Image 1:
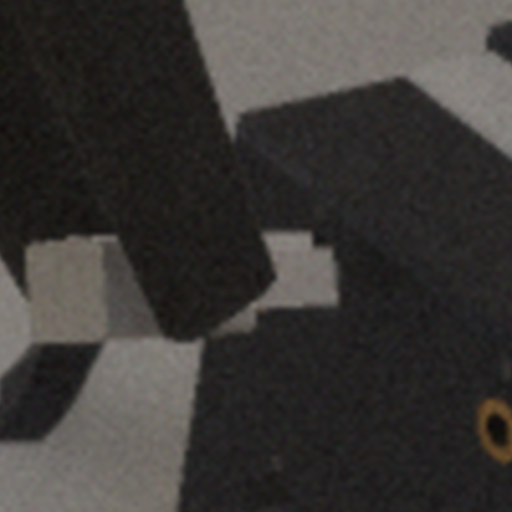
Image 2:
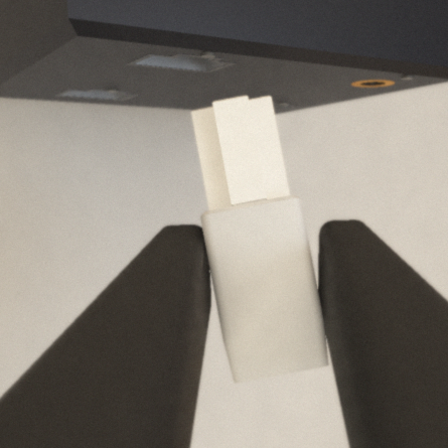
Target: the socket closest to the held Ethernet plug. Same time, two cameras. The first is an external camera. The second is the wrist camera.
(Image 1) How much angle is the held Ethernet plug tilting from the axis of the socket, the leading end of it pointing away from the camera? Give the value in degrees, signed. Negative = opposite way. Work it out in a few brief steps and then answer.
If it were straight, the held Ethernet plug would be seen about 55° from end-on
It's seen about 45° from end-on
Its rear end leans 55 - 45 = 10° toward the camera, so its leading end points away from the camera
Answer: 10

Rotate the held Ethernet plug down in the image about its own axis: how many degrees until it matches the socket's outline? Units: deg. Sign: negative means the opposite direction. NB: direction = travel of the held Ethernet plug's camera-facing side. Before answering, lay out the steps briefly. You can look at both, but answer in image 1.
Across its leading end, its midline runs from (299, 242) to (305, 315)
Matched to the socket, that would run from (313, 246) to (291, 310)
So it's rolled about 32° up in the image
Answer: 32

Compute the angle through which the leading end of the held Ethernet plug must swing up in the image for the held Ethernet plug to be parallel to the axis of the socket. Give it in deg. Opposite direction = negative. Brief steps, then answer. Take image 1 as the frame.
Leading end at (302, 278)
30 mm back along its center line: (122, 287)
If it were straight, that would be at (100, 328)
The difference has a component of 34.7 px up in the image
At about 8.63 px/mm, that's 34.7 / 8.63 = 4.0 mm
Its rear end leans asin(4.0 / 30) = 8° that way, so its leading end points down in the image
Answer: 8

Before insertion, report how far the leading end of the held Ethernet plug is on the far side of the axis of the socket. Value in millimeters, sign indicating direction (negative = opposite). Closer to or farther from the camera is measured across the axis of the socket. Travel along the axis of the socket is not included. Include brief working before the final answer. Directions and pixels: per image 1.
Image 1: leading end at (302, 278), socket at (311, 272)
Image 2: leading end at (232, 108), socket at (181, 63)
Let g be the gap along the axis, d the offset away from image 1's camera, and s the offset downward in image 1
s ≈ 0.5 mm
In image 1 it looks 1.2 mm out along the axis: 0.82 g + 0.57 d = 1.2
In image 2 it looks 7.3 mm across the axis (right is positive): -0.98 d + 0.21 s = 7.3
Solving: g = 6.6 mm, d = -7.3 mm
Answer: -7.3
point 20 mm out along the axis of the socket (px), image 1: (180, 304)
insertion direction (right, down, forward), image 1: [0.86, -0.11, 0.51]
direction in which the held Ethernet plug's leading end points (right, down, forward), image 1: [0.78, 0.08, 0.62]
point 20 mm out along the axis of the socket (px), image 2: (183, 200)
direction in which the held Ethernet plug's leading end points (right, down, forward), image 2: [-0.18, -0.98, 0.04]
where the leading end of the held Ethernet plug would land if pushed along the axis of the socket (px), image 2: (231, 62)
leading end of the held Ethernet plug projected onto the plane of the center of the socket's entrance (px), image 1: (345, 267)

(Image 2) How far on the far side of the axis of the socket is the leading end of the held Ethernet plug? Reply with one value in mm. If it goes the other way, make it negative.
-0.8

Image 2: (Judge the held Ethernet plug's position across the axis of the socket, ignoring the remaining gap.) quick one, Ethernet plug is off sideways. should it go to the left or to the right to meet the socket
to the left
